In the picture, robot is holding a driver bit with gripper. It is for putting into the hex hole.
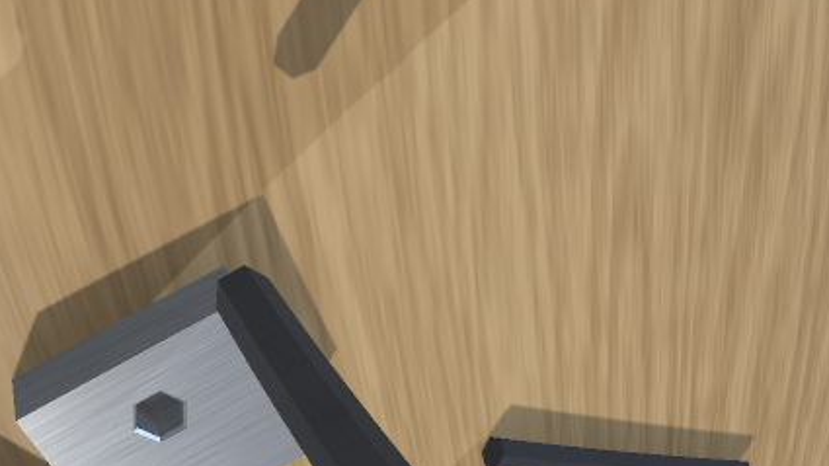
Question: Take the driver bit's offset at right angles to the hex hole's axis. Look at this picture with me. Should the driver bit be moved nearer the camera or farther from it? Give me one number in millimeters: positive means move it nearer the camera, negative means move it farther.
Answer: -22.7 mm
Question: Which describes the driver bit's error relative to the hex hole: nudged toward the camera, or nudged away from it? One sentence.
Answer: It's nudged toward the camera.
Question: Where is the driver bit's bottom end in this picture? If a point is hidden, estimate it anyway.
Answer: [240, 291]
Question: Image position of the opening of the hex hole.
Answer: [160, 416]
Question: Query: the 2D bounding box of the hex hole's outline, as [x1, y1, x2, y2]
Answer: [137, 394, 184, 438]
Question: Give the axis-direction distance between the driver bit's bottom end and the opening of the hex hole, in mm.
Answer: 11.6 mm
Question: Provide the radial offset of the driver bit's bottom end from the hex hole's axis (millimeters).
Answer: 28.4 mm
